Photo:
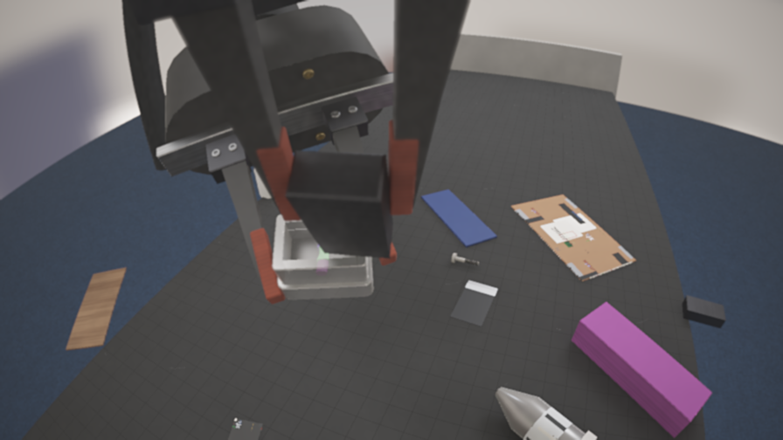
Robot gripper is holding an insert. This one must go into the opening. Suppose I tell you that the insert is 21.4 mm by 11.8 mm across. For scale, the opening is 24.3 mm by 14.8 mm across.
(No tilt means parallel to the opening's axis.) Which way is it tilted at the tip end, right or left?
right
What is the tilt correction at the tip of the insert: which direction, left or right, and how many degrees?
Left, 5°
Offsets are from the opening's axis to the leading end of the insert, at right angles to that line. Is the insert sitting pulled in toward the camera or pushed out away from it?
Pulled in toward the camera, 4.2 mm.
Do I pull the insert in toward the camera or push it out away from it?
Push it out away from the camera, 4.2 mm.
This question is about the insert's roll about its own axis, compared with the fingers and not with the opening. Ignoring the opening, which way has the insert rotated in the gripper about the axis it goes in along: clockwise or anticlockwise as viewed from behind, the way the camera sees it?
clockwise
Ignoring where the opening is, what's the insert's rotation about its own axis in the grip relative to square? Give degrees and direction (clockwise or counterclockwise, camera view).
9° clockwise
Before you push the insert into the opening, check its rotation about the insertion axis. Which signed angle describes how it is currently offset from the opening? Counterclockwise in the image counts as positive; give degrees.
-9°
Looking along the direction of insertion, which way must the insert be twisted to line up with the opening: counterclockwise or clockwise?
counterclockwise
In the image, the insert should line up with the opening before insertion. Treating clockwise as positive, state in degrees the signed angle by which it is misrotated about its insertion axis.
+9°
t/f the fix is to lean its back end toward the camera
false
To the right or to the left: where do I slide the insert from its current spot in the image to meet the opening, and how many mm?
To the left, 12.9 mm
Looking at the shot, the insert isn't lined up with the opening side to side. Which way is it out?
Right
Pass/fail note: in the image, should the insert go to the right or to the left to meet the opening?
To the left
